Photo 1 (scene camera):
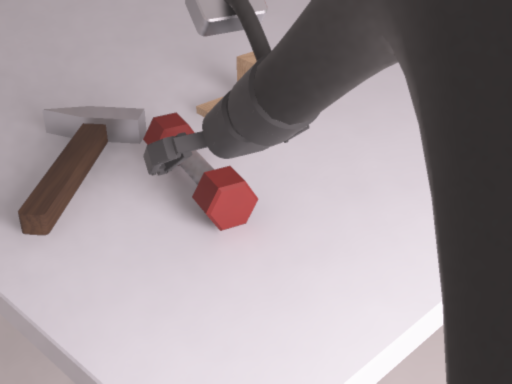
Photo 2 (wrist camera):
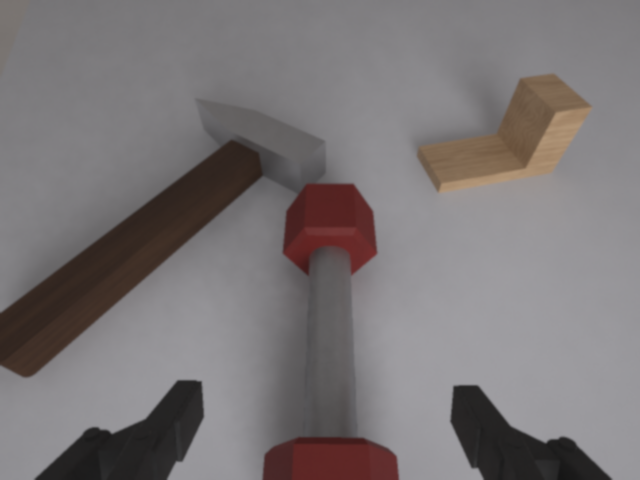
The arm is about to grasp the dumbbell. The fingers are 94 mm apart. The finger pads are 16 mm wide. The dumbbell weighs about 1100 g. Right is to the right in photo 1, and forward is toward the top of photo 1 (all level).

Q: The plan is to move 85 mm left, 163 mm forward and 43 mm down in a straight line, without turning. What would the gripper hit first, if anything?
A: The hammer
